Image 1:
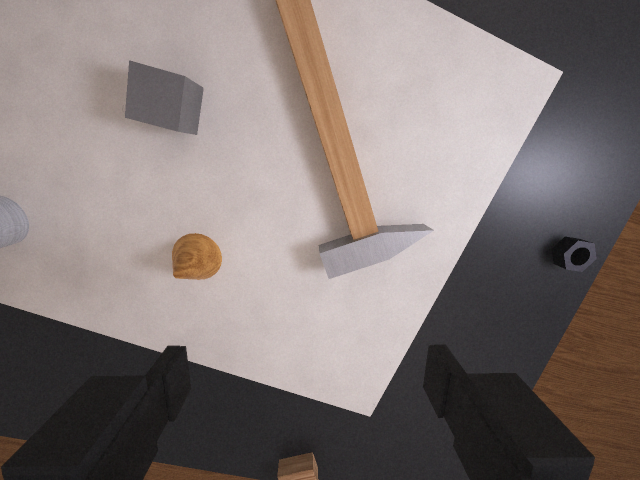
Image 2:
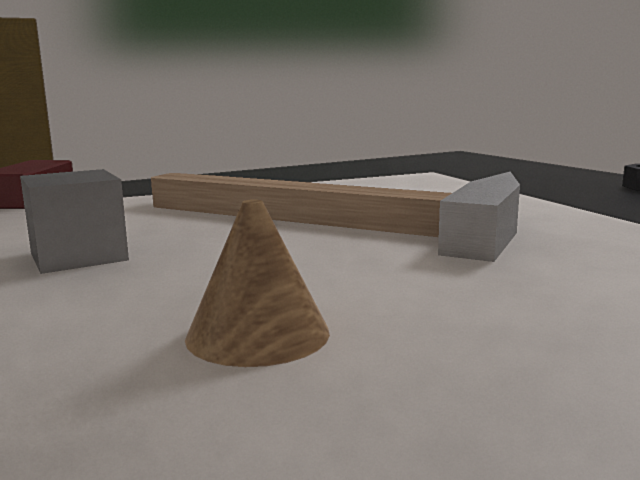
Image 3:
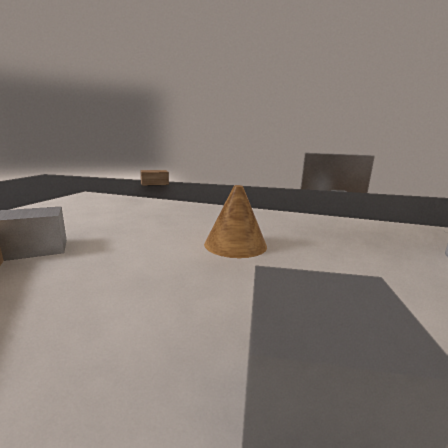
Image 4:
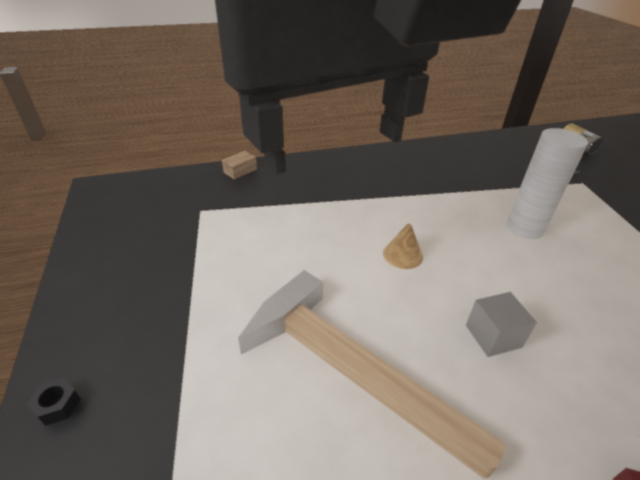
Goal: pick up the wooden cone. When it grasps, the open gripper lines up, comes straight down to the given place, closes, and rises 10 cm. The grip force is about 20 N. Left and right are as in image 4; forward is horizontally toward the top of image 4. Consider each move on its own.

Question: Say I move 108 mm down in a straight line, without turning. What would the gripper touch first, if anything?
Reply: Nothing

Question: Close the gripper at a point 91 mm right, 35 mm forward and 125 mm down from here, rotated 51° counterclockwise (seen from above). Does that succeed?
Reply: No

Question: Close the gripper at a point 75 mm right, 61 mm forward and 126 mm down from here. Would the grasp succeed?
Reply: Yes

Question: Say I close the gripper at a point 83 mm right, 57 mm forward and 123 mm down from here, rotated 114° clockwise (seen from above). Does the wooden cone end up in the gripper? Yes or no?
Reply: Yes

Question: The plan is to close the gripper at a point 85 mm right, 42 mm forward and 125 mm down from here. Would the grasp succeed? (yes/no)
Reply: no

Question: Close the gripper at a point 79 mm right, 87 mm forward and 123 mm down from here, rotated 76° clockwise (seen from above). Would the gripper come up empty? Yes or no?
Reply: Yes

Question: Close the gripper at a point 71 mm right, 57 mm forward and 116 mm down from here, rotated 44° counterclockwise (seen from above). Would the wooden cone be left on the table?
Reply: No

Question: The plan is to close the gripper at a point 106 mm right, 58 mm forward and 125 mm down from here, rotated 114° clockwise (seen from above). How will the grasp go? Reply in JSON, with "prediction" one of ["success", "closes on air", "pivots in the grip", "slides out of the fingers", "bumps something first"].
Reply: {"prediction": "closes on air"}

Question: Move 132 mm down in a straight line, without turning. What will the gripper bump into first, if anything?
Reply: The hammer

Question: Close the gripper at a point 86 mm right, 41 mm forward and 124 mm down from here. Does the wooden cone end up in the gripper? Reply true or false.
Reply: false

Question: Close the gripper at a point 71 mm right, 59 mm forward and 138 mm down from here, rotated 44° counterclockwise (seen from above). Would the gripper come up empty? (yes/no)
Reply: no

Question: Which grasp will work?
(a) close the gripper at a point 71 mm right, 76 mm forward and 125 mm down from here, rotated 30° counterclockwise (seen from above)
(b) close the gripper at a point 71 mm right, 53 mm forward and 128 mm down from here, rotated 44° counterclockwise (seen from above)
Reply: (b)
